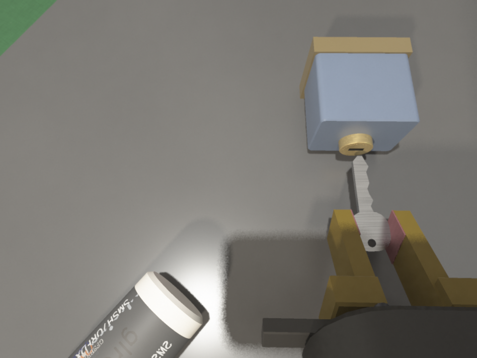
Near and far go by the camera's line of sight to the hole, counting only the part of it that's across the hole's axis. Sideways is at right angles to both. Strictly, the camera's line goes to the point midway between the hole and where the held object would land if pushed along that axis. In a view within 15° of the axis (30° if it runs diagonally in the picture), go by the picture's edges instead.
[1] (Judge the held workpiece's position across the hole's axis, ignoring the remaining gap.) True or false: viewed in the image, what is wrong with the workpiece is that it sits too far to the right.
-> True
